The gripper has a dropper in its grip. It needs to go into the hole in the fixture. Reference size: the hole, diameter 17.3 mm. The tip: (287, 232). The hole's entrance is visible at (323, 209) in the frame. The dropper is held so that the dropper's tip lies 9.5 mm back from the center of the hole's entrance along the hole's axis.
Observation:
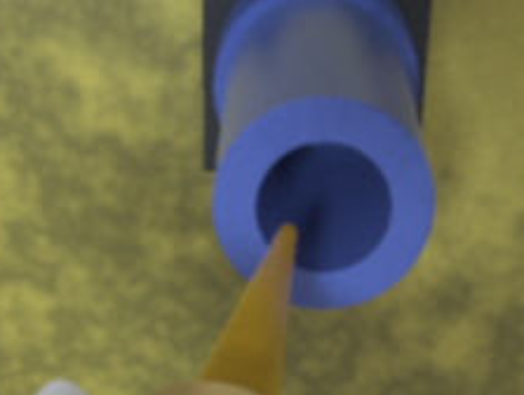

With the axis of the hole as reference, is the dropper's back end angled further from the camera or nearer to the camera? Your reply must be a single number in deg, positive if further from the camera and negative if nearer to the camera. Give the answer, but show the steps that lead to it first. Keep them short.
Tip at (287, 232)
30 mm back along its center line: (248, 355)
If it were straight, that would be at (287, 346)
The difference has a component of 9.9 px further from the camera
At about 8.85 px/mm, that's 9.9 / 8.85 = 1.1 mm
Its back end leans asin(1.1 / 30) = 2° that way, so its tip points nearer to the camera
Answer: 2
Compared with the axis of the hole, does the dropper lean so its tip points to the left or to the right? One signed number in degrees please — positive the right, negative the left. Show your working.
Tip at (287, 232)
30 mm back along its center line: (248, 355)
If it were straight, that would be at (287, 346)
The difference has a component of 39.6 px to the left
At about 9.82 px/mm, that's 39.6 / 9.82 = 4.0 mm
Its back end leans asin(4.0 / 30) = 8° that way, so its tip points to the right
Answer: 8
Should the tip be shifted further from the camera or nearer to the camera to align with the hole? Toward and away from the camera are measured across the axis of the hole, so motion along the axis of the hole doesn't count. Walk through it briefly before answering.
Tip at (287, 232), hole at (323, 209)
Gap along the axis ≈ 9.5 mm
Pushed straight in, it lands at (287, 203)
Its miss has a component of 6.9 px nearer to the camera
Scale that way ≈ 7.65 px/mm
Offset = 6.9 / 7.65 = 0.9 mm
Answer: further
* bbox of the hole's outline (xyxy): [255, 141, 392, 272]
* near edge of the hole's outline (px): (321, 141)
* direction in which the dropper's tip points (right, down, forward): [0.13, -0.59, 0.80]
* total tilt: 8°
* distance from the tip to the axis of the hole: 4.6 mm
